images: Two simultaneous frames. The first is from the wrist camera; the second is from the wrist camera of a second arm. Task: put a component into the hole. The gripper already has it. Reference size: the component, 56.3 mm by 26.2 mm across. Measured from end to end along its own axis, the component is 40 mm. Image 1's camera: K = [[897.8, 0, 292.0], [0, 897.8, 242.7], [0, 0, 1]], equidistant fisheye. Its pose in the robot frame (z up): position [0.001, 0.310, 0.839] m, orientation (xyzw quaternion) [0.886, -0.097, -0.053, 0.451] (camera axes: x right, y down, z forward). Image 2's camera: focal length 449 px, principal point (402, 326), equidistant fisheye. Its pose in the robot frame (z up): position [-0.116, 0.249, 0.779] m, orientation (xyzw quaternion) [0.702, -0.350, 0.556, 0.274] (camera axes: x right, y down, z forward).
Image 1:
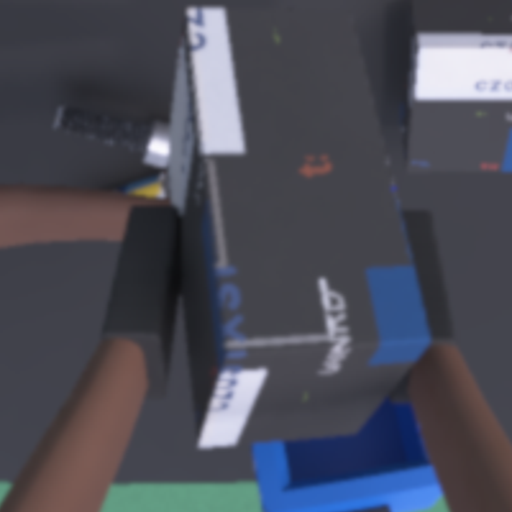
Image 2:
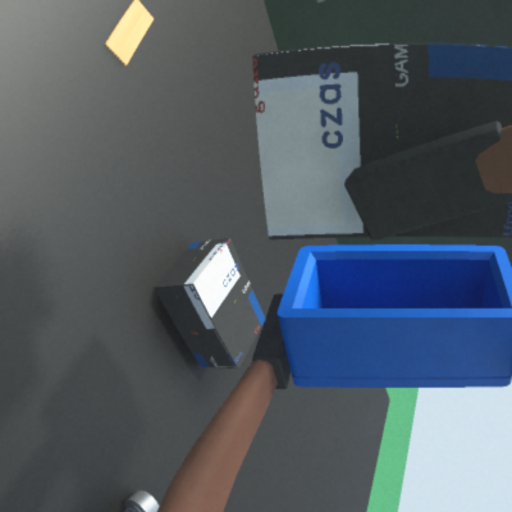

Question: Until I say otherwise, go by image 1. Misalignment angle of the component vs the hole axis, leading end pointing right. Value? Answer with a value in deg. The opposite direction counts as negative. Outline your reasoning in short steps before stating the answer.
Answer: Leading end at (255, 287)
30 mm back along its center line: (284, 196)
If it were straight, that would be at (250, 202)
The difference has a component of 33.5 px right
At about 6.87 px/mm, that's 33.5 / 6.87 = 4.9 mm
Its rear end leans asin(4.9 / 30) = 9° that way, so its leading end points left
Final answer: -9
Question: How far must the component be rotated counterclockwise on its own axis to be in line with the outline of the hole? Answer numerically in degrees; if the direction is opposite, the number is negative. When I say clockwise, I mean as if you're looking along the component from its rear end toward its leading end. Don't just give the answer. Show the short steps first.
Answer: Across its leading end, its midline runs from (180, 291) to (327, 283)
Matched to the hole, that would run from (180, 292) to (327, 282)
So it's rolled about 1° clockwise
Final answer: 1
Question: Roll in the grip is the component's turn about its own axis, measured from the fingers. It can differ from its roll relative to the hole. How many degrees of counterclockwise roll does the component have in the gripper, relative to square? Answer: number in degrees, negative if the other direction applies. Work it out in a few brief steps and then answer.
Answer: Across its leading end, its midline runs from (180, 291) to (327, 283)
Square in the fingers, that would run from (180, 280) to (328, 294)
So it's rolled about 9° counterclockwise
Final answer: 9
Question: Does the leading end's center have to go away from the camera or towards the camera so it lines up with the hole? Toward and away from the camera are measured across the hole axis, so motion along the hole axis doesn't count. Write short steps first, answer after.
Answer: Image 1: leading end at (255, 287), hole at (332, 333)
Image 2: leading end at (399, 219), hole at (402, 276)
Let g be the gap along the axis, d the offset away from image 1's camera, and s the offset to the right in image 1
s ≈ -14.9 mm
In image 1 it looks 5.9 mm out along the axis: 0.37 g + 0.92 d + 0.1 s = 5.9
In image 2 it looks 13.6 mm out along the axis: 0.83 g + 0.12 d + 0.54 s = 13.6
Solving: g = 26.5 mm, d = -2.6 mm
Final answer: Away
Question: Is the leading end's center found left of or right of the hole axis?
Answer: Left
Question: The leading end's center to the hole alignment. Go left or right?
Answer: Right
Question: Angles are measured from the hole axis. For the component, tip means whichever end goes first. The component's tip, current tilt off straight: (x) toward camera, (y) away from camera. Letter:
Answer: x
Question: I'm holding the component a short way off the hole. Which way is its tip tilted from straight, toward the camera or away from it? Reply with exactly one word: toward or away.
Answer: toward
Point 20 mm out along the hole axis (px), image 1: (338, 293)
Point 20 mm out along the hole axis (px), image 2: (402, 216)
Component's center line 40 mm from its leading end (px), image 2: (397, 49)
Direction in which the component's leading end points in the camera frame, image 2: [0.01, 0.86, 0.50]
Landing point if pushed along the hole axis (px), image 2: (399, 307)
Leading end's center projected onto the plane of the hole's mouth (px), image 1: (258, 341)
